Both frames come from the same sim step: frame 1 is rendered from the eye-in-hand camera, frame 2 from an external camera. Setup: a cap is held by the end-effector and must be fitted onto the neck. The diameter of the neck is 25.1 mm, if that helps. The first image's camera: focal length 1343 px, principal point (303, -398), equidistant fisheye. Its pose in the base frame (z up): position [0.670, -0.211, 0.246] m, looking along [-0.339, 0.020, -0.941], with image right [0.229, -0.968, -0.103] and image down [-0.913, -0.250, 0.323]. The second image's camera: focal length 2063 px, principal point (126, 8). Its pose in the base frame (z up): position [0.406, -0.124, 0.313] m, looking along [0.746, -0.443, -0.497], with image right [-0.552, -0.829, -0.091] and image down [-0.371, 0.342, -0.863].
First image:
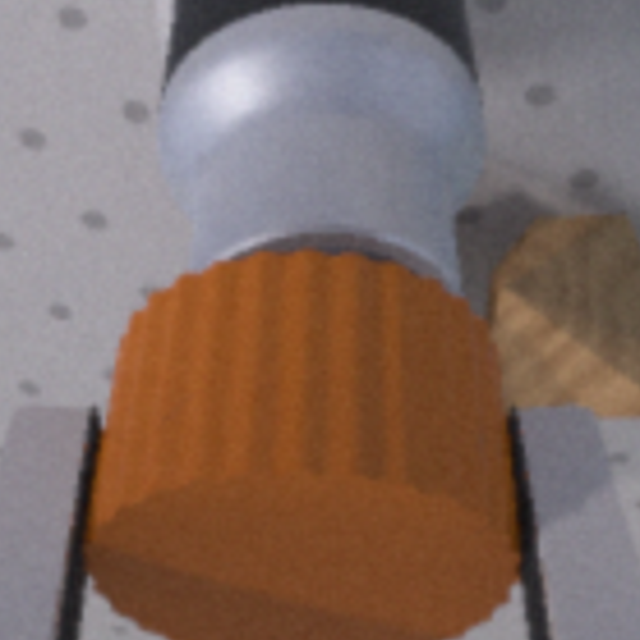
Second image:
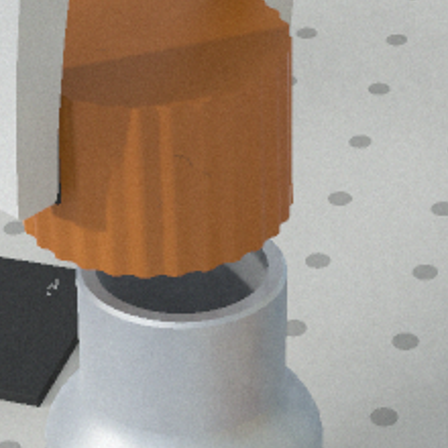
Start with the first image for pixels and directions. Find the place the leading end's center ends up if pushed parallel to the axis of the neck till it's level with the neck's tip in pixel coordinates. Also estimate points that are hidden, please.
(308, 301)

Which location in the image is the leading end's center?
(308, 373)

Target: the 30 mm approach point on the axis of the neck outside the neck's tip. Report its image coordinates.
(328, 600)

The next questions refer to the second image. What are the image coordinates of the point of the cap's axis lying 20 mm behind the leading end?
(149, 49)

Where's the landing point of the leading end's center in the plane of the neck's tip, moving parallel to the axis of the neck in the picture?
(156, 261)

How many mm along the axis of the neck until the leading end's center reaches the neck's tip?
8.5 mm

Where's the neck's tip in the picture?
(181, 264)

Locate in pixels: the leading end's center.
(155, 200)

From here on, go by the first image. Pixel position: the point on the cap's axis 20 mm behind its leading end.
(301, 567)

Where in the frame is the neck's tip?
(324, 320)

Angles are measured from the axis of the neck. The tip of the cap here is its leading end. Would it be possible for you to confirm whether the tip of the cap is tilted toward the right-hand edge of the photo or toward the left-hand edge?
It is tilted toward the right-hand edge.

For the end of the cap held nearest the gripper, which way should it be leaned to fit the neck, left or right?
right

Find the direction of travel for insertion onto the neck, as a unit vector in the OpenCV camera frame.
[0.00, -0.32, 0.95]

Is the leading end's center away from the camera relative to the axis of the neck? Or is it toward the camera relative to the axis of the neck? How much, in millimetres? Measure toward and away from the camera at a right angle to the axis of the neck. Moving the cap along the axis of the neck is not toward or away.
toward, 2.7 mm

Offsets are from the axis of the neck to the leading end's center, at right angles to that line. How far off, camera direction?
2.7 mm too close to the camera.

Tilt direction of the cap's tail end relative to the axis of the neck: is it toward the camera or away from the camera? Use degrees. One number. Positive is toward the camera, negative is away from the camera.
0

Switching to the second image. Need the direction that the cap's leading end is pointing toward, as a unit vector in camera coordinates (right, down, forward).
[0.04, 0.89, 0.45]

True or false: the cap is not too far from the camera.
False

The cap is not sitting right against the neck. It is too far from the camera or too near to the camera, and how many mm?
Too far from the camera, by 0.7 mm.
